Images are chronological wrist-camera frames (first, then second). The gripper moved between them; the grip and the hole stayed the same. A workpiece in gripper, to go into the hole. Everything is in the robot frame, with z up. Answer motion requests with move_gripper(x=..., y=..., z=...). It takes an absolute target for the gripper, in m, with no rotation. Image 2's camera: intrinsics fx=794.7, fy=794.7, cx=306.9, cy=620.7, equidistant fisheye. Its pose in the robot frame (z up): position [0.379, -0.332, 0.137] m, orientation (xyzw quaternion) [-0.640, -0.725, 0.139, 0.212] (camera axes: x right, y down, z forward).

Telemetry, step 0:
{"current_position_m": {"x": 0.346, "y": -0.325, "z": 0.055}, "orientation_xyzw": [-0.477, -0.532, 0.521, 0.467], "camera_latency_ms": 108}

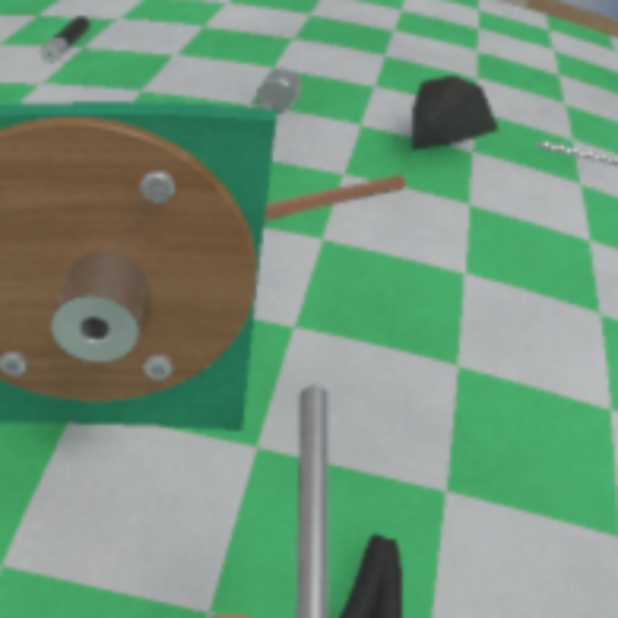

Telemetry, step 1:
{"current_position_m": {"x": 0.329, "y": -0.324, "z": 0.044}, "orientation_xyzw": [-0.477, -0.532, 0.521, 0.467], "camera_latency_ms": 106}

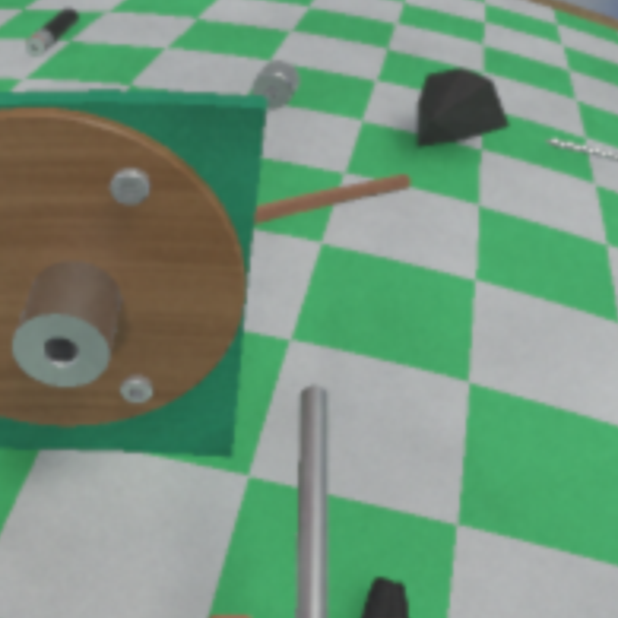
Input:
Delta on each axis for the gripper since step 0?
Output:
{"x": -0.017, "y": 0.001, "z": -0.011}
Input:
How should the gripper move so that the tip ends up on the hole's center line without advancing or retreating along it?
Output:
move_gripper(x=0.334, y=-0.365, z=0.039)
